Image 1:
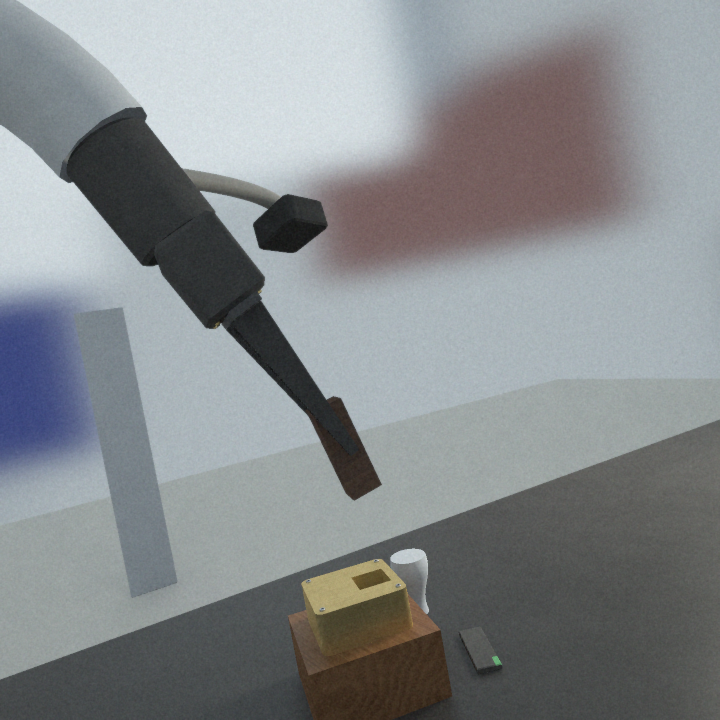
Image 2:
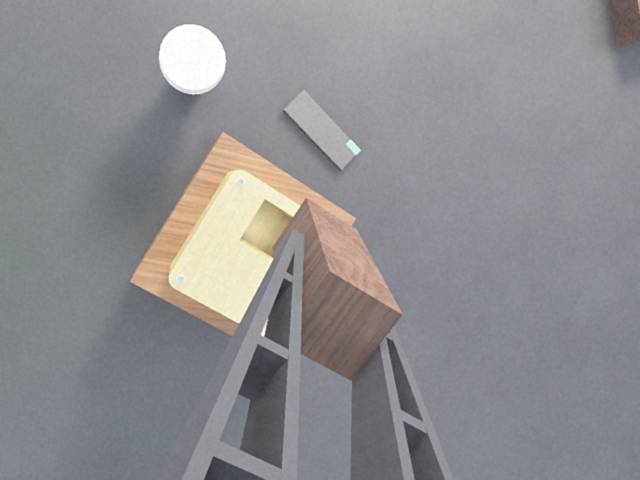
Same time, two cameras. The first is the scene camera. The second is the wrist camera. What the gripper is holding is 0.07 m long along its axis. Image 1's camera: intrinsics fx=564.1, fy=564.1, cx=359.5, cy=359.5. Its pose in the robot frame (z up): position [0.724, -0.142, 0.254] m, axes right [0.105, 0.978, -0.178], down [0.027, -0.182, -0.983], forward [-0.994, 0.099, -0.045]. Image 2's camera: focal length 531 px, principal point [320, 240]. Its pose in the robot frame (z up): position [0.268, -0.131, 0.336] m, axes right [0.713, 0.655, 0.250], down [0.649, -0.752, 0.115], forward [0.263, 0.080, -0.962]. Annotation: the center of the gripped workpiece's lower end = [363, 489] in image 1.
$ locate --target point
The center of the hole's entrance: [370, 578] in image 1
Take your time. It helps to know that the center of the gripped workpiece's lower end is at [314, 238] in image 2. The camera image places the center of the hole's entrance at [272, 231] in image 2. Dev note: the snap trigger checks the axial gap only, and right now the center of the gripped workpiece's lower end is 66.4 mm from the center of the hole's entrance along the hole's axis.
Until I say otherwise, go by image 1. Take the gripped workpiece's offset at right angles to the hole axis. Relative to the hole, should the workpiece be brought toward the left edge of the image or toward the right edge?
It should be brought toward the left edge.
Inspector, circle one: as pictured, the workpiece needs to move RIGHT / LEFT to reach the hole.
Left
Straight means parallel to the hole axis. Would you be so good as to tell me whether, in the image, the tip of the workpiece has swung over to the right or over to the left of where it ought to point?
It has swung 15° over to the right.
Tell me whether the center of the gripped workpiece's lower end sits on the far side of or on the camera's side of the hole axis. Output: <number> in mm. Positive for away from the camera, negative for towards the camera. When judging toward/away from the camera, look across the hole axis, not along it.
-1
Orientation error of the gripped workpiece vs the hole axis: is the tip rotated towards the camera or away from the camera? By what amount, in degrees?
away, 4°
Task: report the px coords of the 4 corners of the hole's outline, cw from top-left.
[351, 577], [381, 568], [391, 580], [359, 590]
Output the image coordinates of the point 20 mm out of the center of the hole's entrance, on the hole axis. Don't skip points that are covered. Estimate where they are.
[366, 552]
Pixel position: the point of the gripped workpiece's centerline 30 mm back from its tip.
[346, 453]
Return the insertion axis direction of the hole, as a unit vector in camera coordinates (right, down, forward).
[0.18, 0.98, 0.05]
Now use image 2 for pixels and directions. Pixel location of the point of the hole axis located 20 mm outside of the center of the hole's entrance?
[279, 236]
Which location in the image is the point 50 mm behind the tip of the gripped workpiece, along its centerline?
[331, 295]
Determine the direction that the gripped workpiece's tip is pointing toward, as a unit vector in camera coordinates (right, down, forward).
[-0.11, -0.33, 0.94]
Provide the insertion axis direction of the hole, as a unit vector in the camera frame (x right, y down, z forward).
[-0.25, -0.11, 0.96]
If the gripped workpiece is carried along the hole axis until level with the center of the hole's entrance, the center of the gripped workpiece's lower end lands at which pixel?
[282, 223]
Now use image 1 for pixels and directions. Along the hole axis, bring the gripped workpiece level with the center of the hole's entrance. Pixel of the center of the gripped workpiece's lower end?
[379, 577]
